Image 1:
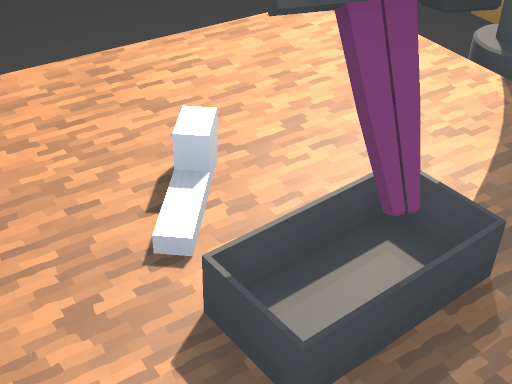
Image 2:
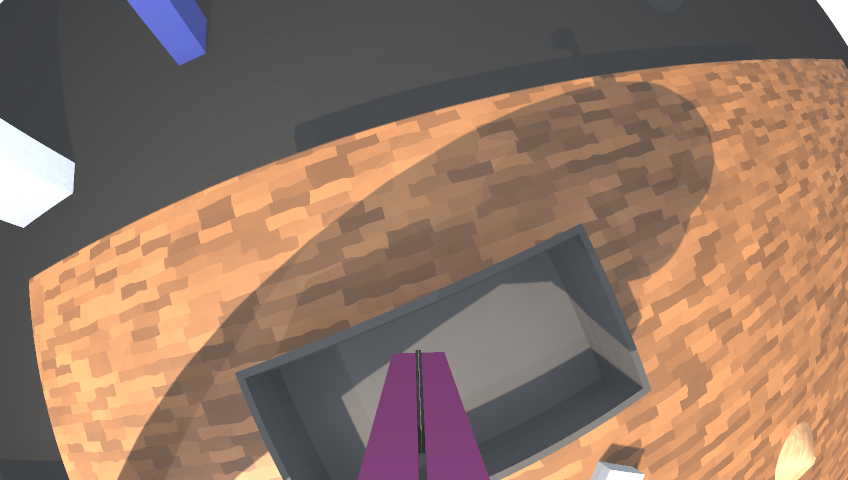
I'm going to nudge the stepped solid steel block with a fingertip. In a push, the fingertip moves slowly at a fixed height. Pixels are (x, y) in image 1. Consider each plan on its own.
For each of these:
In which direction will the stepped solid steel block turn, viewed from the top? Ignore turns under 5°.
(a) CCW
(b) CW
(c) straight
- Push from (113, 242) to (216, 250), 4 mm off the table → a
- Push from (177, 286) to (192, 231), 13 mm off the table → c
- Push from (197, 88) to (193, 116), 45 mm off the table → c
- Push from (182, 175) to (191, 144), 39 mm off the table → c
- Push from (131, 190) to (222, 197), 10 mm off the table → a
